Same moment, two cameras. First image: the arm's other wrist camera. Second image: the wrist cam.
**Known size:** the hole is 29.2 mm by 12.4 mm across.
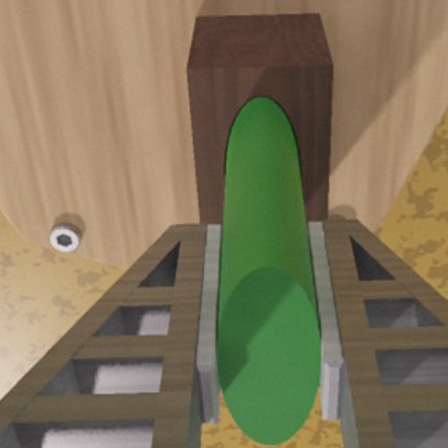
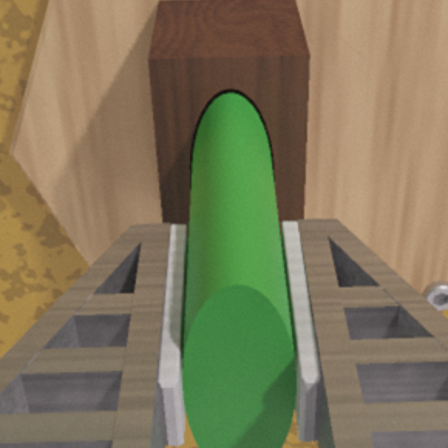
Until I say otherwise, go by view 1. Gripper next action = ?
It's lined up and straight, so slide it straight in.
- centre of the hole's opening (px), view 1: (262, 178)
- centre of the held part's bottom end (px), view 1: (262, 177)
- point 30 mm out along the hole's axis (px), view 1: (267, 305)
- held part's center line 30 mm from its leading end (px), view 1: (267, 305)
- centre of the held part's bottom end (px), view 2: (232, 181)
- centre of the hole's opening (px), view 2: (232, 179)
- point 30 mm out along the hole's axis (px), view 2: (236, 321)
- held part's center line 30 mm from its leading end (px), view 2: (237, 324)
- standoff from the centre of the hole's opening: 0.2 mm
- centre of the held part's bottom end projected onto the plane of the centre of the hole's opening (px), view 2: (232, 180)
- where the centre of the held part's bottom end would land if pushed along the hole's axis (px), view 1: (262, 177)
